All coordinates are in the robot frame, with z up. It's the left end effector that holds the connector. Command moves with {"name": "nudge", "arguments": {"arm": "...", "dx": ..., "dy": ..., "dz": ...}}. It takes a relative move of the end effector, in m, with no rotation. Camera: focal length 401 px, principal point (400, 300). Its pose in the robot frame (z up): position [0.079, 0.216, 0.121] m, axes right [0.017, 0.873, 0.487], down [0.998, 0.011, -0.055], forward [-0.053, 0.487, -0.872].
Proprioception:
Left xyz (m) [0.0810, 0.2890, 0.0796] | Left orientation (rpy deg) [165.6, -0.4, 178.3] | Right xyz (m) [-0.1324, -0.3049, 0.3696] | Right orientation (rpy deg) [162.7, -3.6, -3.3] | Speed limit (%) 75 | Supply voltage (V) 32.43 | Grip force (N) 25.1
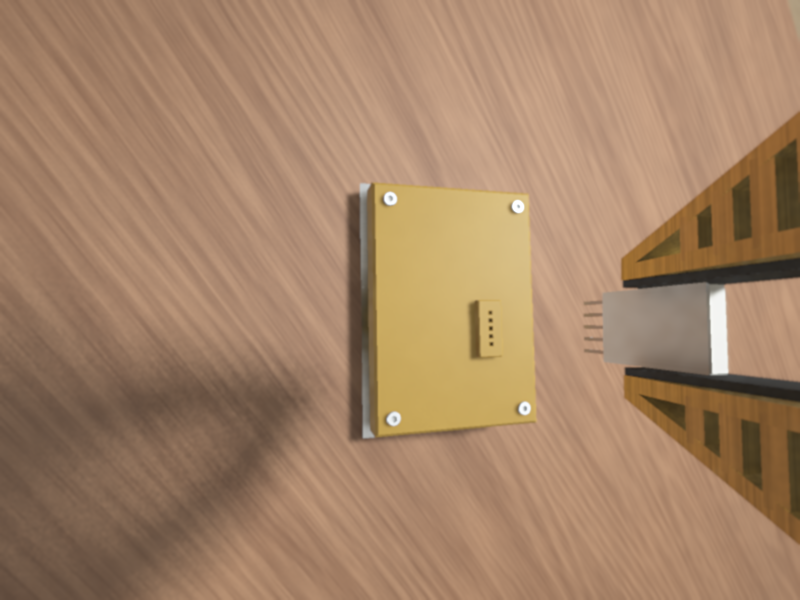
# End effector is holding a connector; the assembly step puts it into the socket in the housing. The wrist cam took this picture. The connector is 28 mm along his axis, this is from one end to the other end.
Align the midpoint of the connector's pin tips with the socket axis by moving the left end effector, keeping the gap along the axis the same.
{"name": "nudge", "arguments": {"arm": "left", "dx": 0.0009, "dy": 0.0004, "dz": 0.0001}}

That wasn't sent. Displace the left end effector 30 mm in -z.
{"name": "nudge", "arguments": {"arm": "left", "dx": 0.0000, "dy": 0.0000, "dz": -0.0300}}
